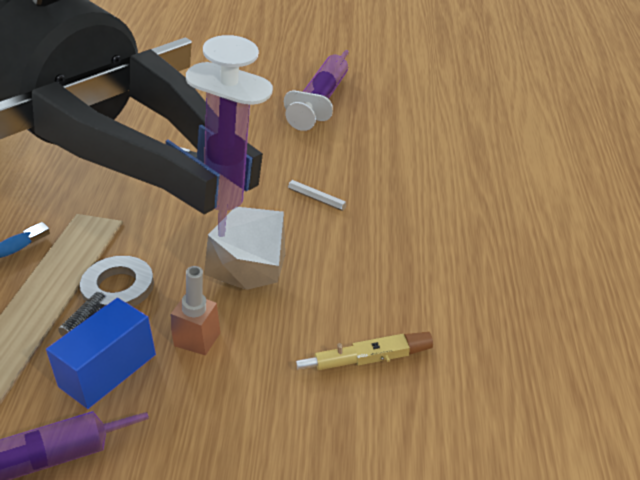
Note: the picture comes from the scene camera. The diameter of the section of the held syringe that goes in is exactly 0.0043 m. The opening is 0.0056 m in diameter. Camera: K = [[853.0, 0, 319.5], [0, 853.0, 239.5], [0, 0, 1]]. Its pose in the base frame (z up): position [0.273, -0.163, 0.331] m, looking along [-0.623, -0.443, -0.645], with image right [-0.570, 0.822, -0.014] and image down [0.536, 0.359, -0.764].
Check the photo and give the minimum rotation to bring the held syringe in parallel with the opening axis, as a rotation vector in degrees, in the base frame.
[0, 1, 0]

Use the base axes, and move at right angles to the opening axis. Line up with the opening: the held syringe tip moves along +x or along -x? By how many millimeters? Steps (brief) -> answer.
Move right ≈ -12.4 mm, along [-0.63, 0.77, -0.12]
Move to the far side ≈ -6.2 mm, along [-0.78, -0.63, 0.06]
x: -12.4 × -0.63 + -6.2 × -0.78 = 12.6 mm
Answer: 12.6 mm +x

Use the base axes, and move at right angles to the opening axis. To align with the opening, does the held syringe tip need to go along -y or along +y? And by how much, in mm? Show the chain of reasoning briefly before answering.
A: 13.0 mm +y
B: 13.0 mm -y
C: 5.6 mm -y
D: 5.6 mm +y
Move right ≈ -12.4 mm, along [-0.63, 0.77, -0.12]
Move to the far side ≈ -6.2 mm, along [-0.78, -0.63, 0.06]
y: -12.4 × 0.77 + -6.2 × -0.63 = -5.6 mm
Answer: C

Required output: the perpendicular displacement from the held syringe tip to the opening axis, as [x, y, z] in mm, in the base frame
[12.7, -5.6, 1.1]

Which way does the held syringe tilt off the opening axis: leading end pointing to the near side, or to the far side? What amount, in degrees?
1° to the near side

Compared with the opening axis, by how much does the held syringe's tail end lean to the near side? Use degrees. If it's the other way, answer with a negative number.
-1

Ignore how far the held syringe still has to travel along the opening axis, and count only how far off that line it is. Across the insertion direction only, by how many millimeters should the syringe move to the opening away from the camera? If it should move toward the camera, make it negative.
-6.2 mm

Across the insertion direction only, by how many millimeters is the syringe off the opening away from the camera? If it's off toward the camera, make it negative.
+6.2 mm

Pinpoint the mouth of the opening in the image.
[194, 271]

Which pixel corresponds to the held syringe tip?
[221, 234]

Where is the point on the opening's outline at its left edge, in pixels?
[188, 271]

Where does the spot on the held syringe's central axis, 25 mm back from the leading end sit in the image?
[223, 194]

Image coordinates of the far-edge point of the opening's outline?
[194, 267]

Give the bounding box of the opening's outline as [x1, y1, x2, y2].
[188, 267, 200, 275]

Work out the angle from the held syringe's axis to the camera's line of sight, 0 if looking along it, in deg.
48

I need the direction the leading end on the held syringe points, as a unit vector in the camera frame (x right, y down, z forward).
[-0.11, 0.74, 0.67]

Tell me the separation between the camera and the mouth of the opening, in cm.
42.3 cm

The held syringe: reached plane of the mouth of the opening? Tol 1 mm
No

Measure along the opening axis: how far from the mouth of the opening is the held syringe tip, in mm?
19.3 mm

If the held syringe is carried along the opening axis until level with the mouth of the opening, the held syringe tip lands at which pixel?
[220, 263]
